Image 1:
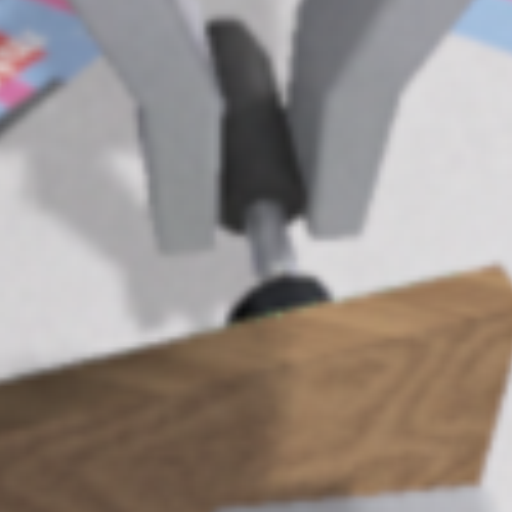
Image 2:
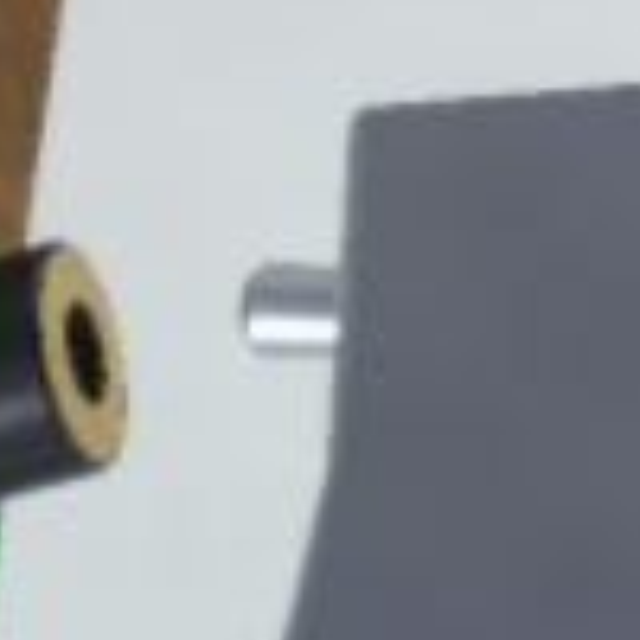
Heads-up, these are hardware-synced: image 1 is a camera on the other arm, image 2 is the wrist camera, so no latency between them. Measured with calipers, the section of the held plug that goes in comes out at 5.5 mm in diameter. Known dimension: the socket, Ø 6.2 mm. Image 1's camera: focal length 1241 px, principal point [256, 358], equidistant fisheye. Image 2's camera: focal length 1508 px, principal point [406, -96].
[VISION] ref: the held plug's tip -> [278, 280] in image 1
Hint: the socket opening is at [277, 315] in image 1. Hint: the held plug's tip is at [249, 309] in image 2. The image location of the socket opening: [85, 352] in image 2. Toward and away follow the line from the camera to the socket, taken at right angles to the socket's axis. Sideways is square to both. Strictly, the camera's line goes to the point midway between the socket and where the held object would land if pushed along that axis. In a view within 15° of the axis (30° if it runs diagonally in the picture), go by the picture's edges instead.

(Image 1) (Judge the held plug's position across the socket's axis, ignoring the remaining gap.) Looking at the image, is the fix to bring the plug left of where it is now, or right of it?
The fix is to bring it left.

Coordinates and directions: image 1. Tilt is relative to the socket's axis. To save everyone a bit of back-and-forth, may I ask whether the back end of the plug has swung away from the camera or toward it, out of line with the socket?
Toward

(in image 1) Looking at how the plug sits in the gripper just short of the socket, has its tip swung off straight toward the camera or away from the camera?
Its tip has swung 9.9° away from the camera.

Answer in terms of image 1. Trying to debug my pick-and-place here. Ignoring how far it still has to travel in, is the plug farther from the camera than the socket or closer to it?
Farther
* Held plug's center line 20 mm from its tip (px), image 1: [249, 154]
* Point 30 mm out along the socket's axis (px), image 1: [196, 163]
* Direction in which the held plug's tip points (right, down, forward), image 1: [0.18, 0.86, -0.47]
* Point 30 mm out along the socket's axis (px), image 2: [584, 216]
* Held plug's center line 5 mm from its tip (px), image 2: [329, 311]
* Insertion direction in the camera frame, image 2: [-0.96, 0.28, 0.08]
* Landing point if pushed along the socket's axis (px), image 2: [113, 346]
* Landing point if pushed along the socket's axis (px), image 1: [304, 329]
